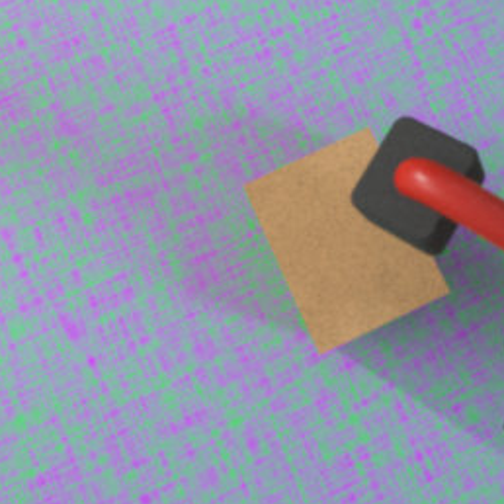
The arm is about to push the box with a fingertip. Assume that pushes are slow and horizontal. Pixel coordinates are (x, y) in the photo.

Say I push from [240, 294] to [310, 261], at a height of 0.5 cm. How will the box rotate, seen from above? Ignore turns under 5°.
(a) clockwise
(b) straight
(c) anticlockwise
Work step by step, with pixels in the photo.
In the photo, it goes mostly right.
The center of mass is at [344, 241].
The push's line passes through the center of mass.
Pushing right, through the center of mass, slides it with almost no turn.
Answer: b
